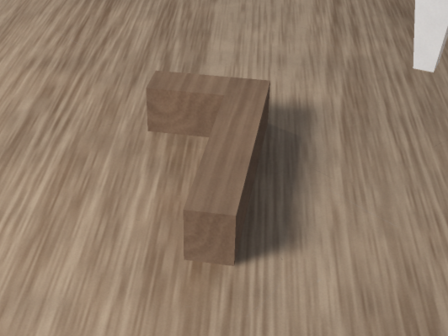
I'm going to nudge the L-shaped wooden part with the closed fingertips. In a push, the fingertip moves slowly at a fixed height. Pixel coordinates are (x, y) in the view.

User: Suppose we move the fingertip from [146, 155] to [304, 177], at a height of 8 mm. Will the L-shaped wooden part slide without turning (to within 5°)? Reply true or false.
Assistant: false
